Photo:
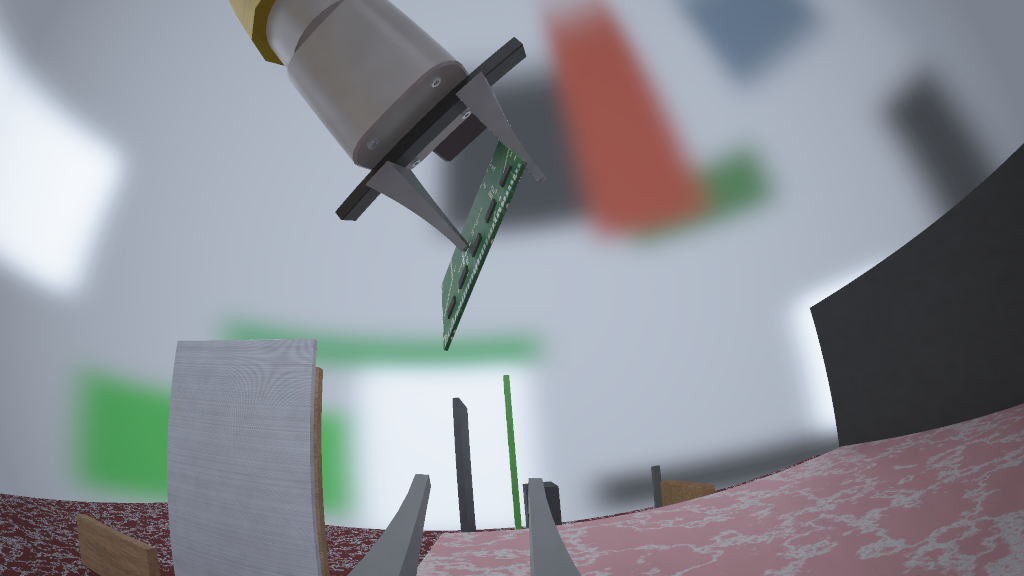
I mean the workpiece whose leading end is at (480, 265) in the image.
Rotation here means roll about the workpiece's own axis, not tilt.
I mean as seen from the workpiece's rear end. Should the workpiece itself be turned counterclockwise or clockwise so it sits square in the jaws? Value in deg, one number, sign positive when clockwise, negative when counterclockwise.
-25.3
